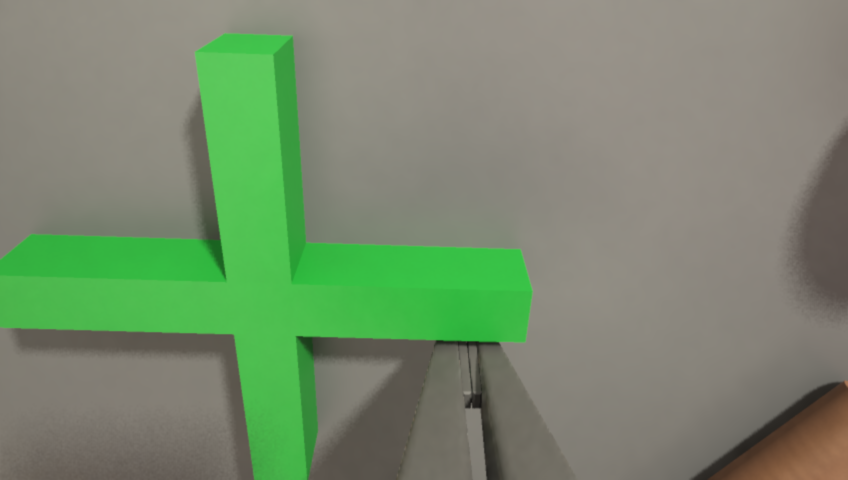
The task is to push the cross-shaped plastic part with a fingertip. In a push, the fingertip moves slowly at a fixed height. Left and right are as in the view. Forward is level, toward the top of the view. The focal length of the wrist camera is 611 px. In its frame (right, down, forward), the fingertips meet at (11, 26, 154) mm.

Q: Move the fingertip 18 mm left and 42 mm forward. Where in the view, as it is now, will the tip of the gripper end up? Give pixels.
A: (388, 191)

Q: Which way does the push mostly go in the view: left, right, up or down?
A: up

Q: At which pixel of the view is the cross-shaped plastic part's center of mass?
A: (271, 286)

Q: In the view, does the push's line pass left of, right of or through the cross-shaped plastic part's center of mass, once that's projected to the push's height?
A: Right of it

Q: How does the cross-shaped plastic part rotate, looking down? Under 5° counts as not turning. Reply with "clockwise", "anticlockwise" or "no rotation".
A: anticlockwise

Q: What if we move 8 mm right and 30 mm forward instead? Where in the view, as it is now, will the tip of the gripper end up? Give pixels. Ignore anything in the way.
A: (506, 242)

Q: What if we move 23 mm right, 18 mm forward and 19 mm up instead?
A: (582, 334)

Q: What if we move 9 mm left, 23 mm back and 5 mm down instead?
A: (431, 399)

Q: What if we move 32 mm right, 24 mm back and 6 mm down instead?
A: (576, 399)

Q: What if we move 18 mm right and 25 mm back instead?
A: (529, 418)
